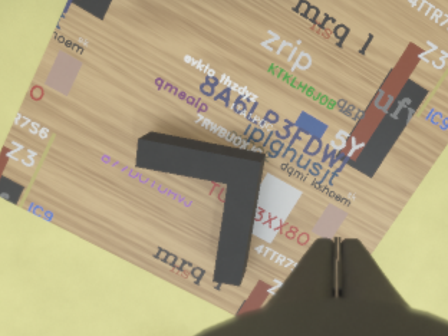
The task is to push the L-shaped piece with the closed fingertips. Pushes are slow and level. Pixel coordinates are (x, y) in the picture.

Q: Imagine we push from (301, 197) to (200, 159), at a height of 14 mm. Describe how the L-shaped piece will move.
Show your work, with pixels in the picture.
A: In the picture, it goes mostly left.
The center of mass is at (219, 194).
The push's line passes above the center of mass.
Pushing left, above the center of mass, turns it counterclockwise.
Answer: It slides, and turns counterclockwise by about 35° (seen from above).
